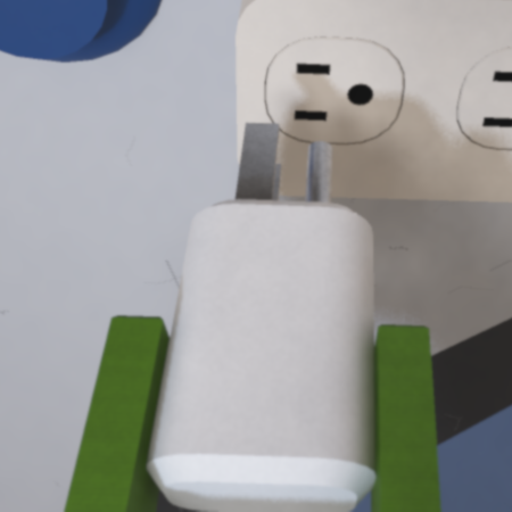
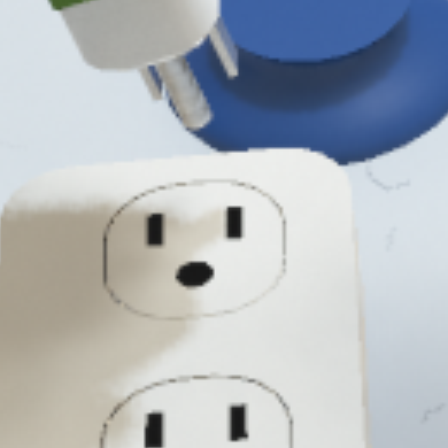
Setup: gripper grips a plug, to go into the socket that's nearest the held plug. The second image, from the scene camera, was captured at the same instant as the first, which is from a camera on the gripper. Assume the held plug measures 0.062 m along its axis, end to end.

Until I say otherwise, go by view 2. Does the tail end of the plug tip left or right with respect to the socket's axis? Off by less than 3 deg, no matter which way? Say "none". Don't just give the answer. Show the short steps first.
Tip at (197, 97)
20 mm back along its center line: (151, 4)
If it were straight, that would be at (182, 1)
The difference has a component of 31.4 px left
At about 6.53 px/mm, that's 31.4 / 6.53 = 4.8 mm
Its tail end leans asin(4.8 / 20) = 14° that way, so its tip points right
Final answer: left

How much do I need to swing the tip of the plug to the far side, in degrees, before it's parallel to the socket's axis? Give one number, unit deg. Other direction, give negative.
4

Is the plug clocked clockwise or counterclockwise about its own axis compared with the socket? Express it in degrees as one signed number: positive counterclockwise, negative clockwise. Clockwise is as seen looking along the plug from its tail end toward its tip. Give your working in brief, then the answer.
Across its tip, its midline runs from (155, 111) to (240, 84)
Matched to the socket, that would run from (155, 109) to (240, 85)
So it's rolled about 2° counterclockwise
Final answer: 2

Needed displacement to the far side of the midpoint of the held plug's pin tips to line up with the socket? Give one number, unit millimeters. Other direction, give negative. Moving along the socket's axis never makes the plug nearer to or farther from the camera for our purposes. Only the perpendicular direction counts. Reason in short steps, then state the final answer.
View 2: tip at (197, 97), socket at (194, 248)
View 1: tip at (290, 145), socket at (334, 93)
Let g be the gap along the axis, d the offset away from view 2's camera, and s the offset to the right in view 2
s ≈ 4.1 mm
In view 2 it looks 23.5 mm out along the axis: 0.73 g + 0.69 d = 23.5
In view 1 it looks -9.2 mm across the axis (right is positive): -1.0 d + 0.02 s = -9.2
Solving: g = 23.4 mm, d = 9.3 mm
Final answer: -9.3

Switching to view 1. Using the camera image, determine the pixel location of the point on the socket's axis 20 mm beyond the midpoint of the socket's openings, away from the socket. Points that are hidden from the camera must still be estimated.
(337, 148)

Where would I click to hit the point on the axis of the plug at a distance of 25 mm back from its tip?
(281, 260)

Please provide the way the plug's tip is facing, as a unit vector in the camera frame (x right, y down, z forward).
[0.02, -0.75, 0.66]

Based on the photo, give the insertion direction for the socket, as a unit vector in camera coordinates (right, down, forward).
[-0.03, -0.57, 0.82]

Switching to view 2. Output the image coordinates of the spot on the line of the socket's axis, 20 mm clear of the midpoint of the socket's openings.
(180, 157)

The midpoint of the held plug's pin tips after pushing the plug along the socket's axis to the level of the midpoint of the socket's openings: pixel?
(214, 206)

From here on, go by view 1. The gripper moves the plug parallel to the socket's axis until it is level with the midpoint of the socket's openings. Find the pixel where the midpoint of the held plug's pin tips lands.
(292, 80)

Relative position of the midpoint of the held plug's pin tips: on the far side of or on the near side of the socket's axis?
near side

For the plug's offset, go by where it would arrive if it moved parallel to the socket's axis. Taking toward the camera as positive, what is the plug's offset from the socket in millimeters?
3.7 mm
